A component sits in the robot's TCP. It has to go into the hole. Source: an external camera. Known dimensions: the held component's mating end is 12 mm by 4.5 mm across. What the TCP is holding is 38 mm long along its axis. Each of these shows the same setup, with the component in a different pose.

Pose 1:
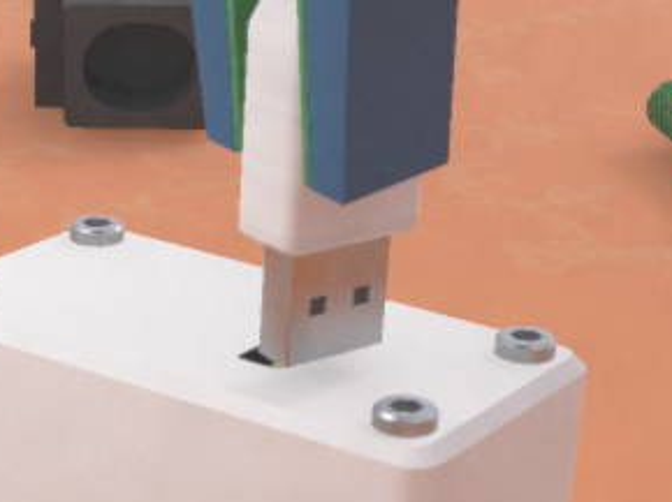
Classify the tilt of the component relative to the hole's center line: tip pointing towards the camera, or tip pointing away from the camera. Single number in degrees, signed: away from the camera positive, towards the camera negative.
1.0
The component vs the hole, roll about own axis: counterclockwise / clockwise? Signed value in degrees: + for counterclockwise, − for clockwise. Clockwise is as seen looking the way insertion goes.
-18.0
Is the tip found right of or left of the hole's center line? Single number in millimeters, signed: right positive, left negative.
2.7
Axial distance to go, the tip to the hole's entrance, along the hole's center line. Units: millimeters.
2.3 mm

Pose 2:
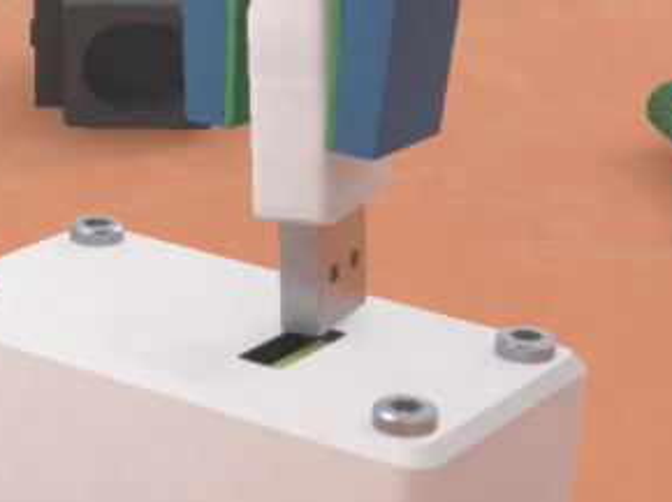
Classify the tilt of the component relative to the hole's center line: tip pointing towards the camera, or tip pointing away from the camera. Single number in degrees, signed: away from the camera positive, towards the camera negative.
-2.4
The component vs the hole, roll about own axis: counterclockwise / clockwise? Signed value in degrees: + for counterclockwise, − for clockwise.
9.5
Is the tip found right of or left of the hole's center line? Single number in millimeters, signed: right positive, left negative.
3.0
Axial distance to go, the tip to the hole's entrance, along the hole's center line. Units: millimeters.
0.9 mm

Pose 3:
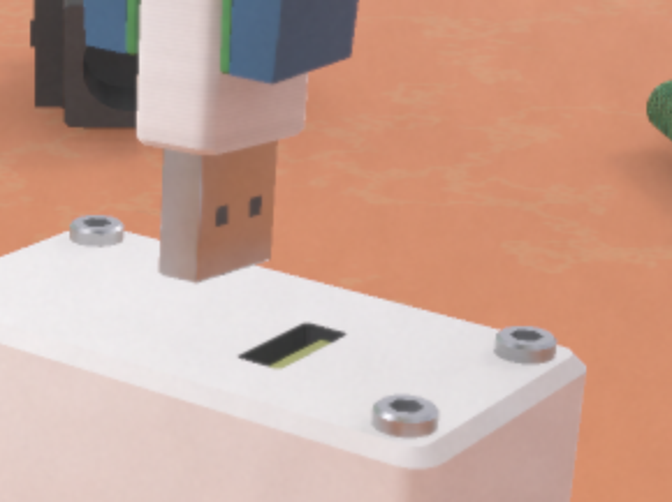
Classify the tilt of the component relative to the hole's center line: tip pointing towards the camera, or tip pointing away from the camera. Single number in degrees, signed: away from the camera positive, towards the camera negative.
-5.0
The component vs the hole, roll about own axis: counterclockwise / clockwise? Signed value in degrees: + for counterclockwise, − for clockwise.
-0.3
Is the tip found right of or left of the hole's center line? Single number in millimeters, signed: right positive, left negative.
-7.7
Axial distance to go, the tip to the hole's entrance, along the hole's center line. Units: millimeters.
12.1 mm
